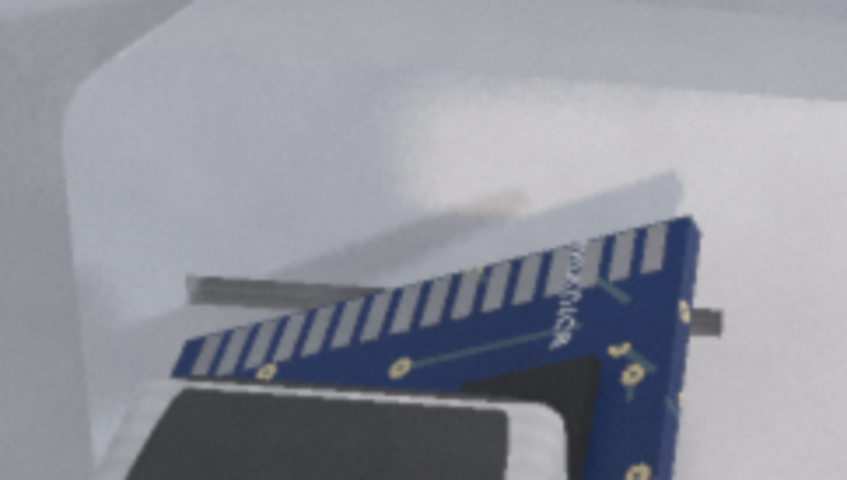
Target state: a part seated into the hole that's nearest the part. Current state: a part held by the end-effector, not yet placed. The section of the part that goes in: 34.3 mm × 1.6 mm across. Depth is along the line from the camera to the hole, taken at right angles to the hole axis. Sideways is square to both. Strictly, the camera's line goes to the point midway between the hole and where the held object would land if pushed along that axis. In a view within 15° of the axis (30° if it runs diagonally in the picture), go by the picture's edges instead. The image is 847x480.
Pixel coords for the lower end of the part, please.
(434, 286)

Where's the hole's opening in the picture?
(459, 307)

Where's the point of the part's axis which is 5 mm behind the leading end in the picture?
(415, 351)

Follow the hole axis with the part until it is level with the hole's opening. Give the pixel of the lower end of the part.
(458, 238)

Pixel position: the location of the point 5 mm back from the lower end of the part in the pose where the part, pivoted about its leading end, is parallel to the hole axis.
(415, 325)

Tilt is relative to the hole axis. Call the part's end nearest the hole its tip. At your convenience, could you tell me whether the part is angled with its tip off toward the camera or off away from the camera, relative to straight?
Toward

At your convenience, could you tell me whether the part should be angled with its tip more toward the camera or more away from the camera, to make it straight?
Away

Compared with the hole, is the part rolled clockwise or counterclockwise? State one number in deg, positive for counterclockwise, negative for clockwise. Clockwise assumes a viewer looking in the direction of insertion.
26

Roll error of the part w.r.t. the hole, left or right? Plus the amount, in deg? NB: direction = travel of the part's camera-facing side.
Left, 26°

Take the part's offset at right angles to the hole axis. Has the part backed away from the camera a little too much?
No

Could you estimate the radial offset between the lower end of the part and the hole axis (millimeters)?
5.0 mm
